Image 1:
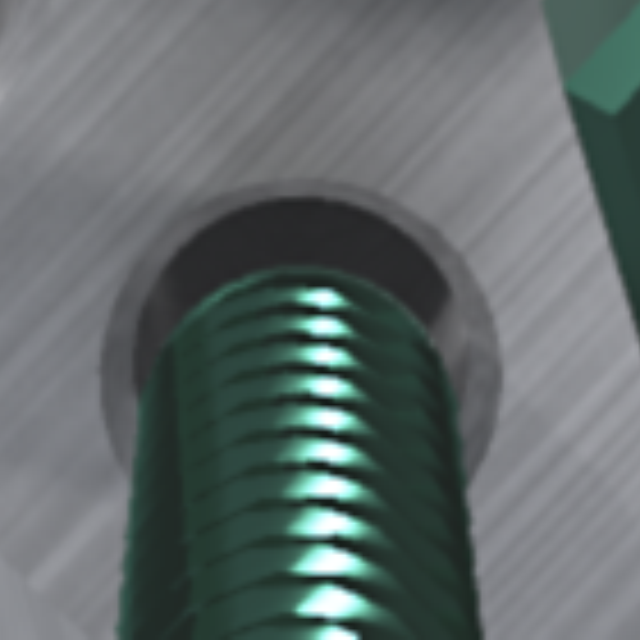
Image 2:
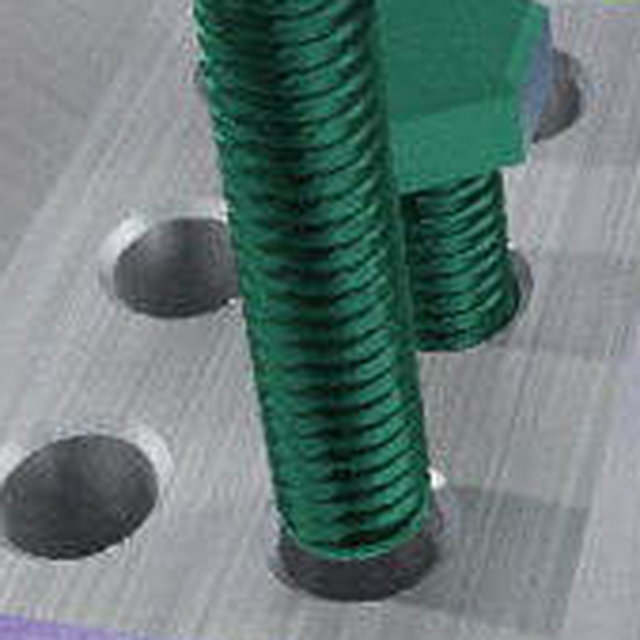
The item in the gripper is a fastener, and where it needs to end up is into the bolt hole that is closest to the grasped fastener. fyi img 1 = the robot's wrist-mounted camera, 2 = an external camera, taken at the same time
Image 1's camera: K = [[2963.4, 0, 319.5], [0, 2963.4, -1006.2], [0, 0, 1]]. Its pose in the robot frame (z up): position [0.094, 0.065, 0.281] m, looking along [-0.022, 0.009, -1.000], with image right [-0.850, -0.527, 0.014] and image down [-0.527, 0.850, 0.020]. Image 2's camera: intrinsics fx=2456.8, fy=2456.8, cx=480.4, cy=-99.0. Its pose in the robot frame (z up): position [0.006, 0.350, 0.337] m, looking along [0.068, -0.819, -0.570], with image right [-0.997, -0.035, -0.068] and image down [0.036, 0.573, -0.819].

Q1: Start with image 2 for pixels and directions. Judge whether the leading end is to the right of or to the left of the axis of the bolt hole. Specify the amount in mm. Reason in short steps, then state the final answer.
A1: Leading end at (355, 502), bolt hole at (359, 525)
Gap along the axis ≈ 4.6 mm
Pushed straight in, it lands at (358, 527)
Its miss has a component of 1.1 px to the left
Scale that way ≈ 7.96 px/mm
Offset = 1.1 / 7.96 = 0.1 mm
So: left, 0.1 mm
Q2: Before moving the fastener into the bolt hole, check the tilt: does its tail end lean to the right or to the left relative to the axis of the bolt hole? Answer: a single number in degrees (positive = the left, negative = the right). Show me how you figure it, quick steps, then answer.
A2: Leading end at (355, 502)
50 mm back along its center line: (312, 202)
If it were straight, that would be at (312, 202)
The difference has a component of 0.0 px to the right
At about 8.84 px/mm, that's 0.0 / 8.84 = 0.0 mm
Its tail end leans asin(0.0 / 50) = 0° that way
So: 0
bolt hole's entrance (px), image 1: (301, 377)
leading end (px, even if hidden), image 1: (298, 417)
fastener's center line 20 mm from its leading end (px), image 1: (300, 600)
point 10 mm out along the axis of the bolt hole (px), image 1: (302, 459)
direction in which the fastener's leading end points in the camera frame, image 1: [-0.01, -0.02, 1.00]
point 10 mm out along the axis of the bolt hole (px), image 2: (352, 471)
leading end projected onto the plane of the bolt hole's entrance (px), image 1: (297, 380)
